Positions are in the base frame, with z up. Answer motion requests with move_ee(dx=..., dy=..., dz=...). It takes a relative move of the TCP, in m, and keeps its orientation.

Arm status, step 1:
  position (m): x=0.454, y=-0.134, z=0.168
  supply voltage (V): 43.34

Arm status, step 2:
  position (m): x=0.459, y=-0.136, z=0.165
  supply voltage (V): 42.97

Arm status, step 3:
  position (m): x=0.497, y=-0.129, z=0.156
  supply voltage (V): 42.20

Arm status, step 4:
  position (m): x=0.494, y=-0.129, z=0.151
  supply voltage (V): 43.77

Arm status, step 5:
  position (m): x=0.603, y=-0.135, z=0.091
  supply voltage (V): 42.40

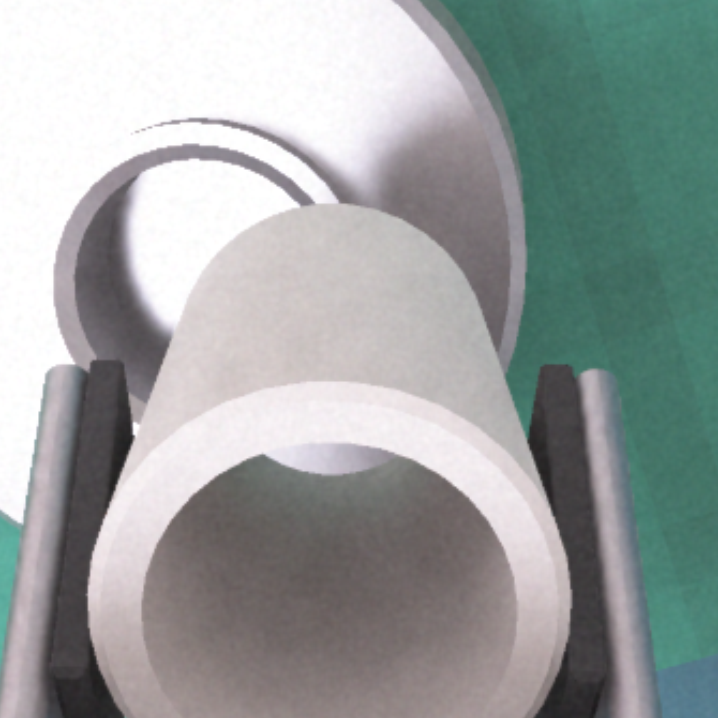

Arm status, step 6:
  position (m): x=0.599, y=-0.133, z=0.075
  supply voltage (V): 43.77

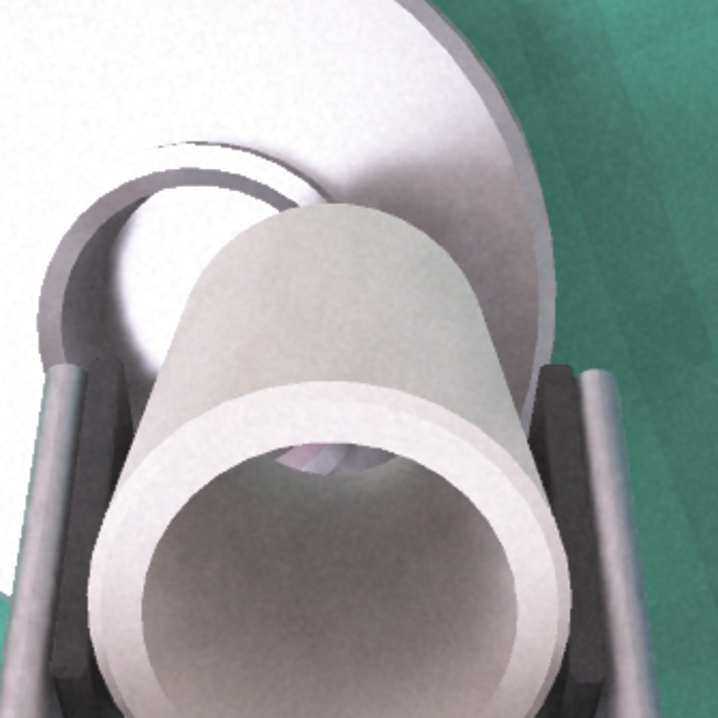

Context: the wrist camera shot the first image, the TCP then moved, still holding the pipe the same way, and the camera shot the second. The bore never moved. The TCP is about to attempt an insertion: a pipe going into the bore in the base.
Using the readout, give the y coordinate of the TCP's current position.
-0.133 m
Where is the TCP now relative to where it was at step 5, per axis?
x=-0.004, y=0.002, z=-0.016
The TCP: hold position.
move_ee(dx=0.000, dy=0.000, dz=0.000)
